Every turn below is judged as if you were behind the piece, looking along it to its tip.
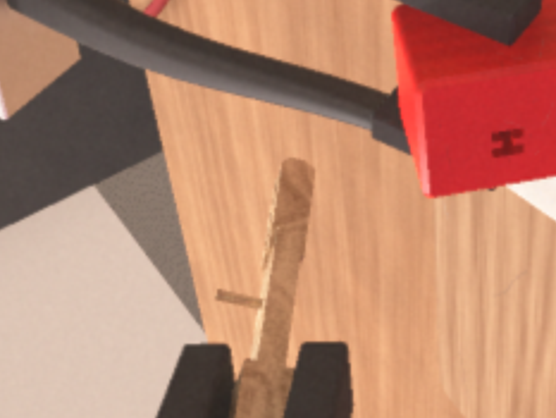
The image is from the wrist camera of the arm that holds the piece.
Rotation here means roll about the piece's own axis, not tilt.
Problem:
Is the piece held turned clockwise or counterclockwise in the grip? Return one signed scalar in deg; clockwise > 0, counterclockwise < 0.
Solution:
21.4
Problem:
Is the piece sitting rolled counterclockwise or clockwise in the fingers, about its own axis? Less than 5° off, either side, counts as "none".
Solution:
clockwise
